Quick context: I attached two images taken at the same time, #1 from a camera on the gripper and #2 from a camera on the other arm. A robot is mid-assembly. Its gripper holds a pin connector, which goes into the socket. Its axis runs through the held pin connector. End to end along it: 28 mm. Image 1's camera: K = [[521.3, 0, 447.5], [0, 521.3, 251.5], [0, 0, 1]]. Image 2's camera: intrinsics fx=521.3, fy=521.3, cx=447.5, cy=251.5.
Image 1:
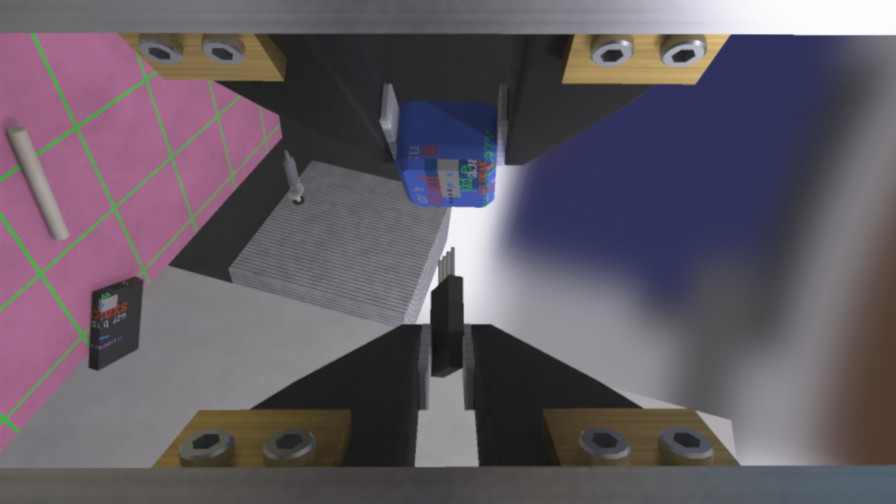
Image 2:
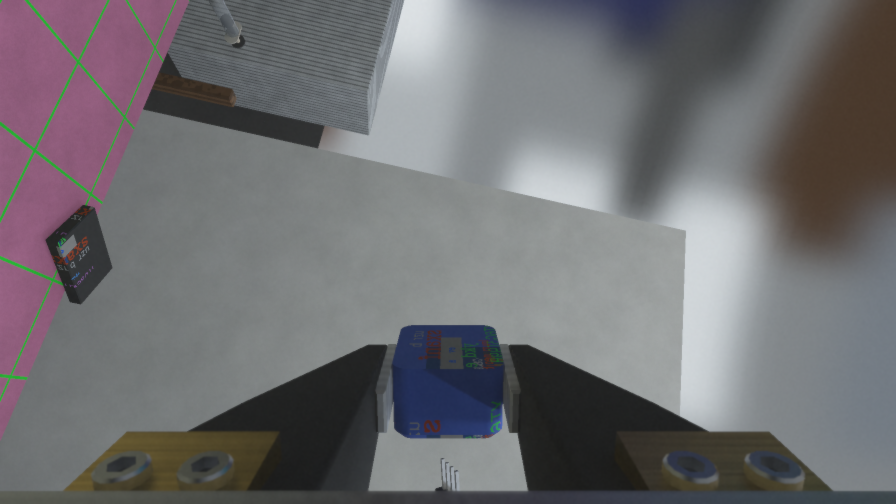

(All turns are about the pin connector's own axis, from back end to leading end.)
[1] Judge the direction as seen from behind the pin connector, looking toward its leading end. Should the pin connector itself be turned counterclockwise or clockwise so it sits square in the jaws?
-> Counterclockwise

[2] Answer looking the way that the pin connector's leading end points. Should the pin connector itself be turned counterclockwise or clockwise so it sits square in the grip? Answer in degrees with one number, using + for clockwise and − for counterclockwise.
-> -22
